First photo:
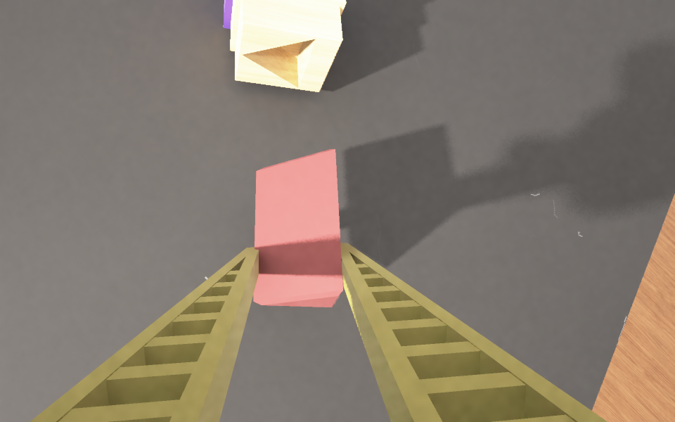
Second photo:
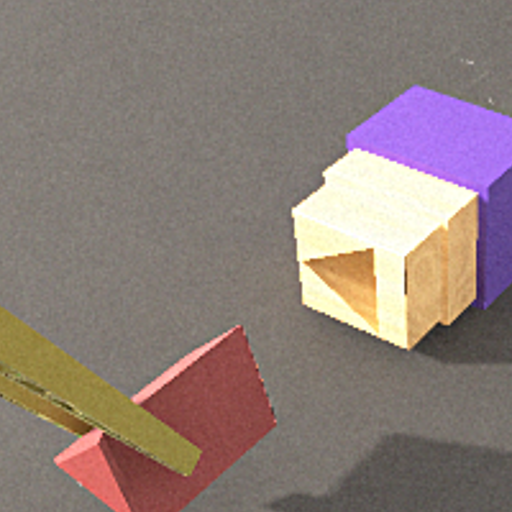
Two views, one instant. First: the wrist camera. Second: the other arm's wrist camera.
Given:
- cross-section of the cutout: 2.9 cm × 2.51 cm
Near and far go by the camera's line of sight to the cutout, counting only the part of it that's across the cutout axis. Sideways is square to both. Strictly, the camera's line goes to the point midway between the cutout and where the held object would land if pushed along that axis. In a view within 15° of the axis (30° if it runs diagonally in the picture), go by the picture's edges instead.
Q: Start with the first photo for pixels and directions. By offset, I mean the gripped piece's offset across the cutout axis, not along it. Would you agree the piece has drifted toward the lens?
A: Yes
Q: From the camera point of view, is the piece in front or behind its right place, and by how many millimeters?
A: In front, 7 mm
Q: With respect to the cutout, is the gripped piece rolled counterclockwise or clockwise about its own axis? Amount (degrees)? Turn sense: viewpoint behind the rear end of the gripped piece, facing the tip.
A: counterclockwise, 13 degrees
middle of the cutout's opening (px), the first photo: (285, 61)
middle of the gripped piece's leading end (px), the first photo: (306, 167)
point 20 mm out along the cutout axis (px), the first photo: (287, 105)
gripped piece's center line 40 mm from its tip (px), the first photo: (310, 289)
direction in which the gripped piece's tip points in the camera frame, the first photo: [-0.05, -0.94, 0.35]
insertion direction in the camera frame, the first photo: [-0.07, -0.94, 0.34]
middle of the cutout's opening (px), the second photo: (351, 281)
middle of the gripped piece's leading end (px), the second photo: (237, 366)
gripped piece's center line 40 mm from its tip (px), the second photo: (112, 469)
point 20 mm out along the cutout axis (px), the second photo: (304, 322)
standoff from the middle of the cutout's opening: 49 mm
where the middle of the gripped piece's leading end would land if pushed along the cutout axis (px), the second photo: (361, 260)
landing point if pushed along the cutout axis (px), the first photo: (301, 48)
